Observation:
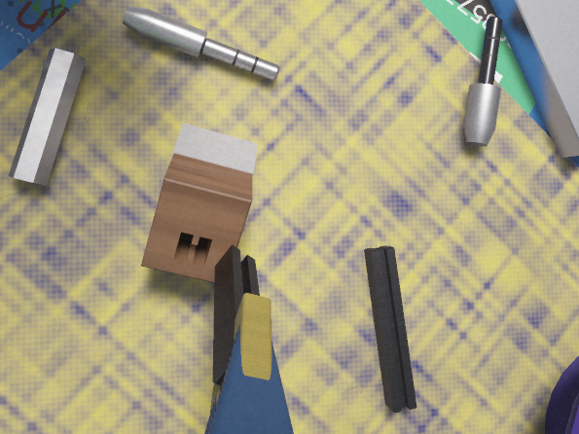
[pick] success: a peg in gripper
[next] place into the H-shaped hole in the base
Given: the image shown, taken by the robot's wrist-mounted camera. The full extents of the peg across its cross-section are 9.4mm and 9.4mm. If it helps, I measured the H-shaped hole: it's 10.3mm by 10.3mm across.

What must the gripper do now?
Swing the peg's back end 3 degrees left and 3 degrees away from the camera, pivoting on its tip. Roll it 21 degrees counterclockwise, as seen from its back end. Shift the peg 14.0 mm left and 2.3 mm toward the camera. Then guide it straight in.

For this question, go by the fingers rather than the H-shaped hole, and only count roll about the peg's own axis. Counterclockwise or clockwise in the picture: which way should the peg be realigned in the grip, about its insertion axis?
counterclockwise

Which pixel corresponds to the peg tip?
(234, 262)

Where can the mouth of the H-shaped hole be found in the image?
(192, 249)

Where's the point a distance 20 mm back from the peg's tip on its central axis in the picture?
(236, 291)

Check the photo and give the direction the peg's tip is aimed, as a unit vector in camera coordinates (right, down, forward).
[-0.15, -0.27, 0.95]

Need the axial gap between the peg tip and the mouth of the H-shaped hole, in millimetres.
1.3

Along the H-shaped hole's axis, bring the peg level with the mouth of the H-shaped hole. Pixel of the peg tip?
(235, 260)
